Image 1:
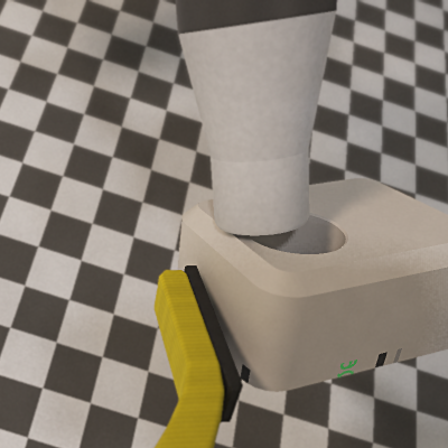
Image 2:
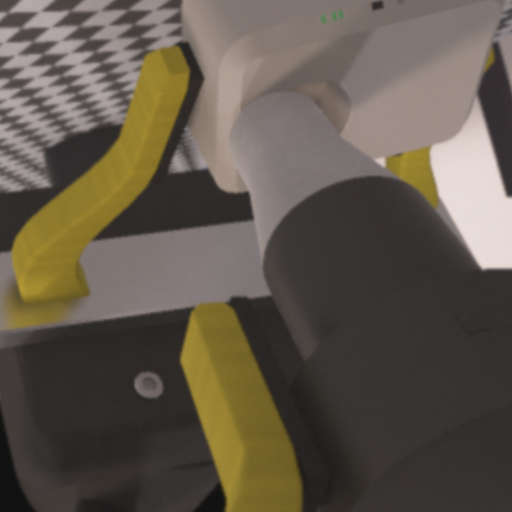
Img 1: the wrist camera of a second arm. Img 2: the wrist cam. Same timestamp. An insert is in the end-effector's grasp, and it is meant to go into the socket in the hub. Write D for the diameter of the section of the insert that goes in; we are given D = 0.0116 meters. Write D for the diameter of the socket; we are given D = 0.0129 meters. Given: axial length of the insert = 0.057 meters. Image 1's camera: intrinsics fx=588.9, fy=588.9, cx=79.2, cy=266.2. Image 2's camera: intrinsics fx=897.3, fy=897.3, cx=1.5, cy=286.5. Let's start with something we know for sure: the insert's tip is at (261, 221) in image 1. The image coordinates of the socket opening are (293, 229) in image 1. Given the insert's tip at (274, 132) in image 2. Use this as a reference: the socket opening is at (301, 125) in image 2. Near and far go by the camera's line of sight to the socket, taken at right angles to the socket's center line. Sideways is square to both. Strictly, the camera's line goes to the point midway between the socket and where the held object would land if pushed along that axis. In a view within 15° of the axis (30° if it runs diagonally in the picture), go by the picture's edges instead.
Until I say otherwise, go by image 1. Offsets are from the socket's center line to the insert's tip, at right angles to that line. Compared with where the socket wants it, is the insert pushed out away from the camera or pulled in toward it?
Pulled in

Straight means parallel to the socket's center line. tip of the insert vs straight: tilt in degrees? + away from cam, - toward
-5.8°

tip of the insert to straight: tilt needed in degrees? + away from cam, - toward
+5.8°

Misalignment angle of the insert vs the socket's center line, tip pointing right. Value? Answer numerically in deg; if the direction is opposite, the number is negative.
10.3

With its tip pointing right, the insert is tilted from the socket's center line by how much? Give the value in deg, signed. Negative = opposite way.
10.3
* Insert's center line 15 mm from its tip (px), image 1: (256, 102)
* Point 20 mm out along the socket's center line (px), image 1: (323, 70)
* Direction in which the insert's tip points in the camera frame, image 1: [0.14, 0.93, 0.35]
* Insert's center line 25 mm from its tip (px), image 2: (351, 255)
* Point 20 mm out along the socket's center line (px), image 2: (374, 239)
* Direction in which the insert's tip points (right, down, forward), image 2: [-0.08, -0.63, 0.77]
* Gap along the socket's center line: 1 mm
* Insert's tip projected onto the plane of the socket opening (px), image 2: (270, 126)
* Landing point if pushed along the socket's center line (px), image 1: (259, 230)
